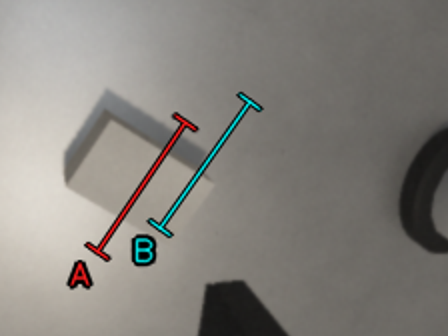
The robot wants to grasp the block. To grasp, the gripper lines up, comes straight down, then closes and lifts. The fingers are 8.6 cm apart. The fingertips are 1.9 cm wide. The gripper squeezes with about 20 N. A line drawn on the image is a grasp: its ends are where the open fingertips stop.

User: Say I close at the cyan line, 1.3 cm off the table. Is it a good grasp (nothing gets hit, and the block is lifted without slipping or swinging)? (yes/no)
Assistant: no
